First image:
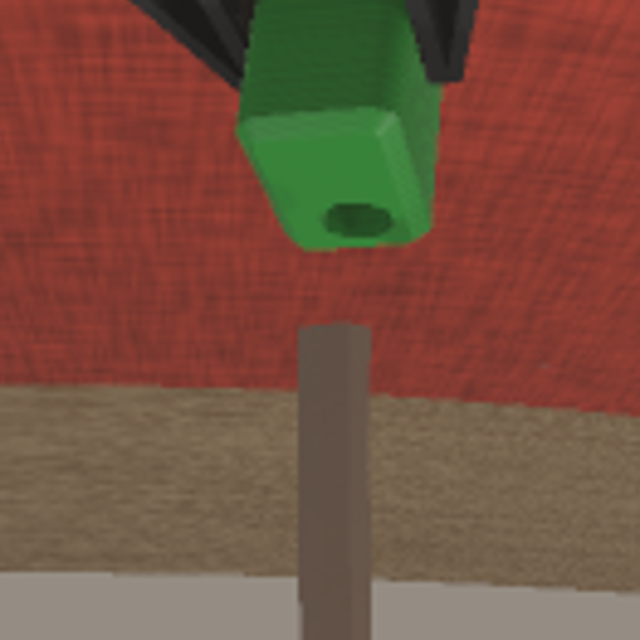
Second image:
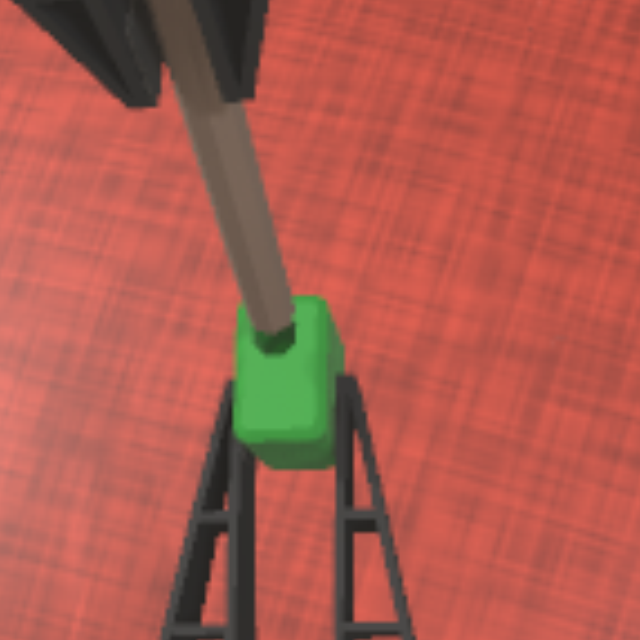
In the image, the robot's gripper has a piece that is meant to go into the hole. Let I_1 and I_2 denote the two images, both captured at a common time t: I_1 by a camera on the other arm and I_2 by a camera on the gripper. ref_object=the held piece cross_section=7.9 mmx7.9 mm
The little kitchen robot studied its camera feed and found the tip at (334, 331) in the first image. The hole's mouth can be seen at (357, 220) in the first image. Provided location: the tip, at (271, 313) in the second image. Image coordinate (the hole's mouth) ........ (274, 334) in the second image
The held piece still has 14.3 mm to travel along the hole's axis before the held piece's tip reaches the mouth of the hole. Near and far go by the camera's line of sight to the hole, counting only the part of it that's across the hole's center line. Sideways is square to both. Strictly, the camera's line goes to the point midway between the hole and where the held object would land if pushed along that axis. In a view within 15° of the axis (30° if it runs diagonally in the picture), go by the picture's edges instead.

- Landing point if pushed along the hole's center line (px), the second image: (282, 333)
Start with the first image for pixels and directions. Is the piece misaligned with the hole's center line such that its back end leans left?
No
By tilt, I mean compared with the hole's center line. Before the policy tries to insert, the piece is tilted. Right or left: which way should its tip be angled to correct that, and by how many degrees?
Right, 3.8 degrees
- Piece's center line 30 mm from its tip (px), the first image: (334, 595)
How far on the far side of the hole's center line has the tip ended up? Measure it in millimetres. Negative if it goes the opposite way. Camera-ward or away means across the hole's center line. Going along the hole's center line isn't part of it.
0.4
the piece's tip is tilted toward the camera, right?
yes
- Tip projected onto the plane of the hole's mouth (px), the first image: (343, 222)
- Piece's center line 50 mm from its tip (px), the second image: (223, 146)
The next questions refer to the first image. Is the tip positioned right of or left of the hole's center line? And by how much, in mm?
Left, 1.5 mm
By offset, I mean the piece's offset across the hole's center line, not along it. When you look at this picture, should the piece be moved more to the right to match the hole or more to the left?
right
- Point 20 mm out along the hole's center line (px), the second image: (257, 305)
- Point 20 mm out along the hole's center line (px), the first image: (344, 375)
